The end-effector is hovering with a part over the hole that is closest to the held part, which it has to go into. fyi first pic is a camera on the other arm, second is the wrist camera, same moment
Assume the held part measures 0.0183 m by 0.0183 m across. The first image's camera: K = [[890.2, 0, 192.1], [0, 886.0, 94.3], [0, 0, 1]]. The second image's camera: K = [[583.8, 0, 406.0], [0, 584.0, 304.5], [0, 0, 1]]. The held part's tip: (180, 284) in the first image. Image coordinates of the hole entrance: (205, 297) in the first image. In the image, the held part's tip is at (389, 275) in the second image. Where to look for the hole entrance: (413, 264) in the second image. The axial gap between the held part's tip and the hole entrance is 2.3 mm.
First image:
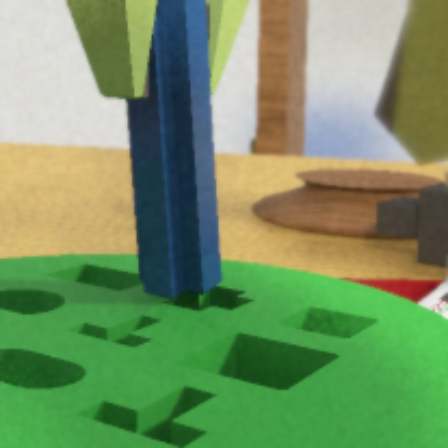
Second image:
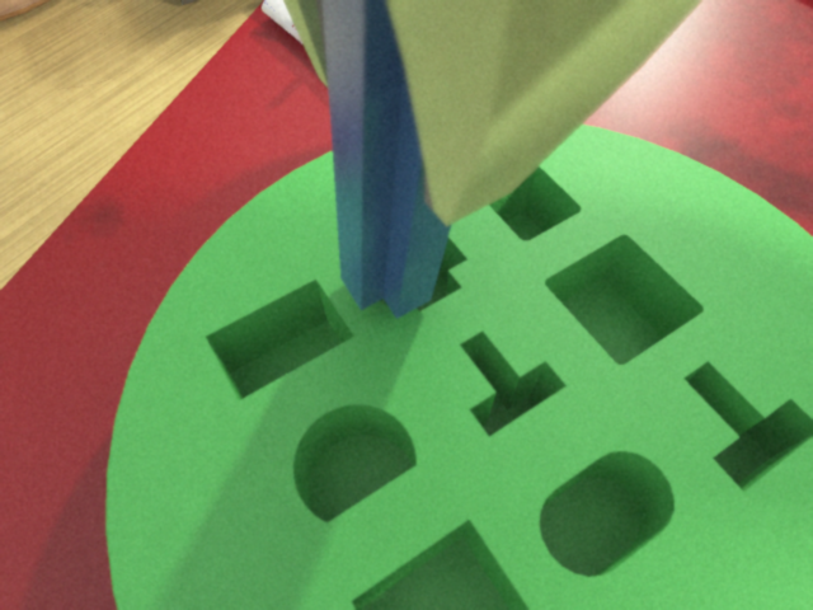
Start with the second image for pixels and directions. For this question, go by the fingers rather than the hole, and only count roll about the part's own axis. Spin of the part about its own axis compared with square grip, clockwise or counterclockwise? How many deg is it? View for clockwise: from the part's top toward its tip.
0 degrees

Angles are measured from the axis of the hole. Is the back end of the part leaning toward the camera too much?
Yes

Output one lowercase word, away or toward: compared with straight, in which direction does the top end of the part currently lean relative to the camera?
toward

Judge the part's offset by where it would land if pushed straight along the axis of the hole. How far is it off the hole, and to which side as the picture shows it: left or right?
5 mm to the left

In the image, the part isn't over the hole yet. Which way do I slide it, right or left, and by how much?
Right, 5 mm

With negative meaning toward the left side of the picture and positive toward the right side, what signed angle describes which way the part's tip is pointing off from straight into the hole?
-5°

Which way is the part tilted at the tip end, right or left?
Left

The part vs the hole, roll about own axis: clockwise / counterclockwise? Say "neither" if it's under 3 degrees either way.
neither

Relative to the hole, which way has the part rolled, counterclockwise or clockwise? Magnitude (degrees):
0 degrees

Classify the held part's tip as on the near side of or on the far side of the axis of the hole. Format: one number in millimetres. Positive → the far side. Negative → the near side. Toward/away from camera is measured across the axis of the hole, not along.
-4

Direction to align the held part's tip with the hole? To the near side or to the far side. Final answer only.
far side
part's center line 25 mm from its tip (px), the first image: (173, 183)
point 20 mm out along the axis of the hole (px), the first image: (207, 213)
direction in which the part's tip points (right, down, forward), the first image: [0.06, 0.98, 0.18]
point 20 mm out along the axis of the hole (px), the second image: (412, 201)
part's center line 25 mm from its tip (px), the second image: (396, 208)
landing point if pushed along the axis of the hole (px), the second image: (390, 281)
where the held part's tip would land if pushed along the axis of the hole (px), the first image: (180, 293)

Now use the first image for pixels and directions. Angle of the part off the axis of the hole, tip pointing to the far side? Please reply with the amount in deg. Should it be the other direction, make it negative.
8

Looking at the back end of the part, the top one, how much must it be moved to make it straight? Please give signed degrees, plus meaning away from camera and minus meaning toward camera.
+8°
